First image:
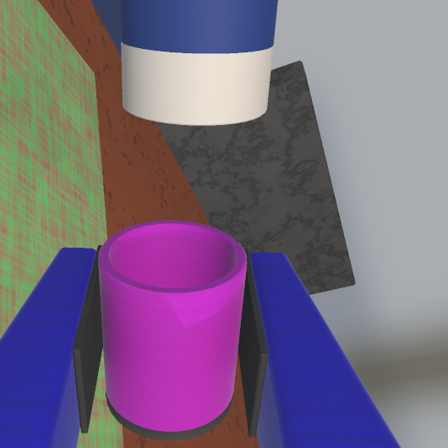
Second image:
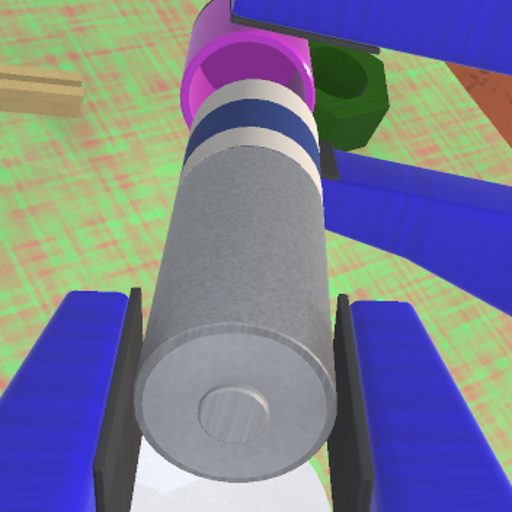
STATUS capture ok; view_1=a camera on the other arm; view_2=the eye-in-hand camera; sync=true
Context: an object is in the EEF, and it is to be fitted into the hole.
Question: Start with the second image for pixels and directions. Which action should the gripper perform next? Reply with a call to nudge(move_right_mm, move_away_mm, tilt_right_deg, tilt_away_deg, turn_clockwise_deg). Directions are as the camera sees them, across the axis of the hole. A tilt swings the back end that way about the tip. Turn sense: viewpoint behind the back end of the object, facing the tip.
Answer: nudge(-1.3, 2.4, 1, 0, 0)
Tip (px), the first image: (194, 107)
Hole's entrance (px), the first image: (172, 252)
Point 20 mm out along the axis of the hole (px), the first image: (175, 138)
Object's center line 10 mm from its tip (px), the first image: (197, 34)
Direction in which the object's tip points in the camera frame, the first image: [-0.02, 0.87, 0.49]
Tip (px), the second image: (253, 140)
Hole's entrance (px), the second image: (247, 99)
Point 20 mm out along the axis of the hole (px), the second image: (245, 142)
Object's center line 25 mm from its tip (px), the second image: (248, 210)
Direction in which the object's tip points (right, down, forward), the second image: [0.05, -0.56, 0.83]
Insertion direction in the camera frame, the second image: [0.03, -0.56, 0.83]
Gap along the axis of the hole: 25 mm
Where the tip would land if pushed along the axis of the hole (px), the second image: (254, 87)
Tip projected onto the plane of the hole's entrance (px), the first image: (188, 255)
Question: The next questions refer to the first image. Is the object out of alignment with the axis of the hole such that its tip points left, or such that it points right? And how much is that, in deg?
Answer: 0°
